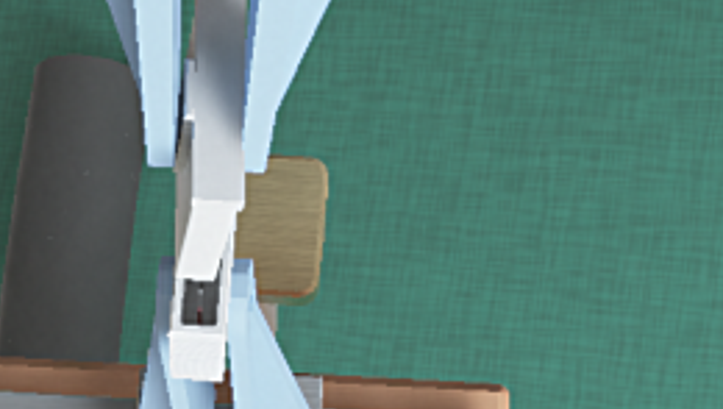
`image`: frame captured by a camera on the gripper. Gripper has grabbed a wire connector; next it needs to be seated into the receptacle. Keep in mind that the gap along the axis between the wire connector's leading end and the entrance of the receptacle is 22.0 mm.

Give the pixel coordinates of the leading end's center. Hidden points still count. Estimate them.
(196,188)

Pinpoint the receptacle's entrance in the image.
(204,242)

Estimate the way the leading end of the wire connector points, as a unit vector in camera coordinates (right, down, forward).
[-0.11, 0.24, 0.97]

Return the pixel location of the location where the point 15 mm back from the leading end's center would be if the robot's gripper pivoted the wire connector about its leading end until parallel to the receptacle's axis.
(196,136)

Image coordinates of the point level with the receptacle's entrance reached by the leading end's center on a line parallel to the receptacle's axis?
(195,250)

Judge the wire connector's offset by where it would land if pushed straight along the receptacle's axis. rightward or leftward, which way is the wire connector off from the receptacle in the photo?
leftward

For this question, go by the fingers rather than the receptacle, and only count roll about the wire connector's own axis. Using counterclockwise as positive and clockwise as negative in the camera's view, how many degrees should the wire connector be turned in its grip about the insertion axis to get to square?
-2°

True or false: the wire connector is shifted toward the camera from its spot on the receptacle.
True

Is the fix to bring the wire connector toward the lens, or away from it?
Away from the lens, 1.3 mm.

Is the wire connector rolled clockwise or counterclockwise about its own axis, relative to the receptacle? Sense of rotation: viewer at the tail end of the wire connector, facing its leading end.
Counterclockwise

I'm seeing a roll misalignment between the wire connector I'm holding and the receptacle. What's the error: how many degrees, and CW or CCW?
3° CCW

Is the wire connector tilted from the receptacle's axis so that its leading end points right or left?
Left

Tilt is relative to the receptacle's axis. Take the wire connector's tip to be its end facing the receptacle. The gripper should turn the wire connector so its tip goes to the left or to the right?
So the tip goes to the right.
